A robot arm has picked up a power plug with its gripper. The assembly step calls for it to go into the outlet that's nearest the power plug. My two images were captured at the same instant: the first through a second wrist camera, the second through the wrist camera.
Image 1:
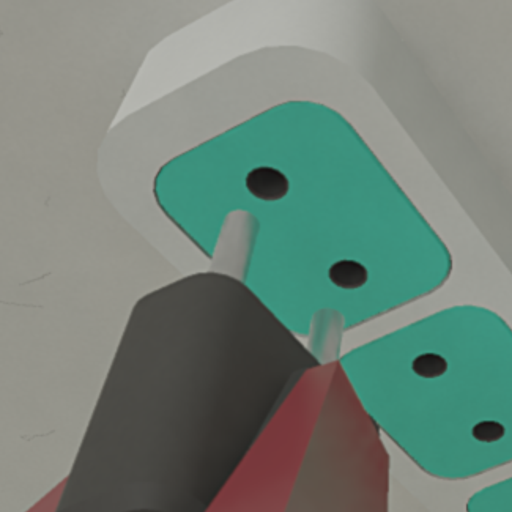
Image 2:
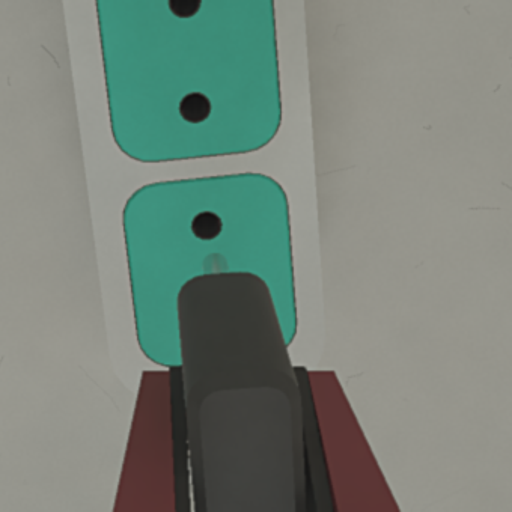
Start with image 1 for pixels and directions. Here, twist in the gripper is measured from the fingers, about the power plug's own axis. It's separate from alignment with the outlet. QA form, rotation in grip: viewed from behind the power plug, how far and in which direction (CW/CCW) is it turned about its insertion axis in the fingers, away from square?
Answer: 5° CCW

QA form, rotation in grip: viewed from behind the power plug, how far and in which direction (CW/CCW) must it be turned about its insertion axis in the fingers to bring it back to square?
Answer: 5° CW

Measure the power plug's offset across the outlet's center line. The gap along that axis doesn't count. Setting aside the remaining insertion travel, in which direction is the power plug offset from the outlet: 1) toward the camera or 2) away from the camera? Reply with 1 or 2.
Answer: 1

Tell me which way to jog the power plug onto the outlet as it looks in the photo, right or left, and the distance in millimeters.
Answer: Right, 2 millimeters

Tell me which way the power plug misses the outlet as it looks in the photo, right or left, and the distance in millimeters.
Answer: Left, 2 millimeters
